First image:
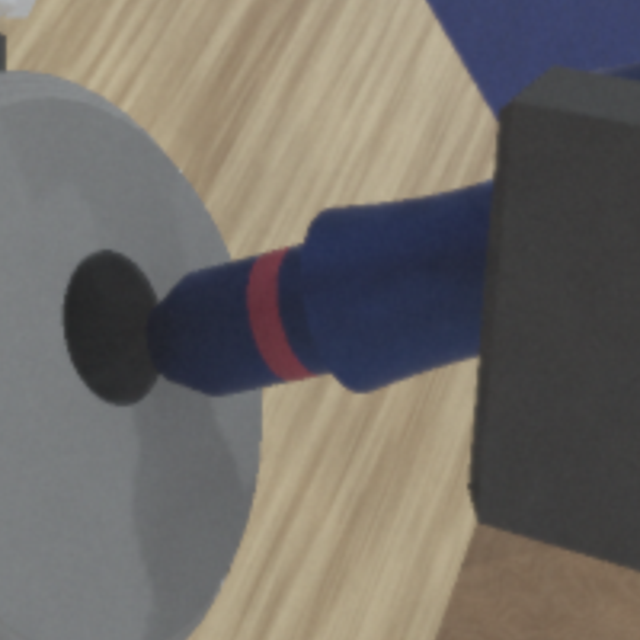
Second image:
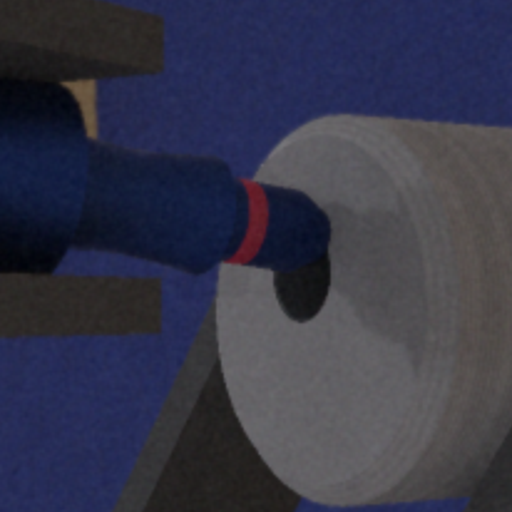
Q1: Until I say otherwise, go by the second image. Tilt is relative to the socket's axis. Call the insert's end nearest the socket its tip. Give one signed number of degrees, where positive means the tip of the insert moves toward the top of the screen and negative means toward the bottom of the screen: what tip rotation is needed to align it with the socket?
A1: 7

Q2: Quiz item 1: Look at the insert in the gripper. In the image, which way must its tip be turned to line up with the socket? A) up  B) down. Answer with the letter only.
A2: A

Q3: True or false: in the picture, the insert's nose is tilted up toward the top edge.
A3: False

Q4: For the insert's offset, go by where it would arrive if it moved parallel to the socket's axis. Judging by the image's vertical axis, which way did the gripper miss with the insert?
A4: Up

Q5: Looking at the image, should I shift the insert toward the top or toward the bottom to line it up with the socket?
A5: Shift it toward the bottom of the image.

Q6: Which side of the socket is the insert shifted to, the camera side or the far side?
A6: The camera side, 2.6 mm.
